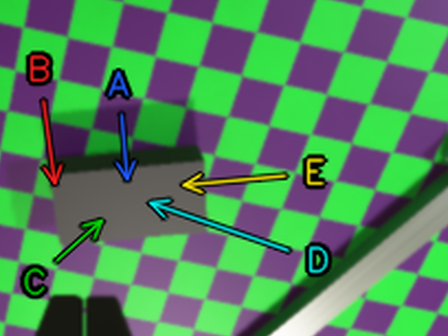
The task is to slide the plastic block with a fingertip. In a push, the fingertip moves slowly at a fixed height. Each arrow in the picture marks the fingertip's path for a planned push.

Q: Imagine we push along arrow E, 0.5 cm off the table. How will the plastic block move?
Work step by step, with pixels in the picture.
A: The push goes from [285, 175] to [184, 185].
In the picture, it goes mostly left.
The center of mass is at [128, 195]. Projected to the push's height, it's at [127, 190].
The push's line passes through the center of mass.
Pushing left, through the center of mass, slides it with almost no turn.
Answer: It slides along with almost no turn.
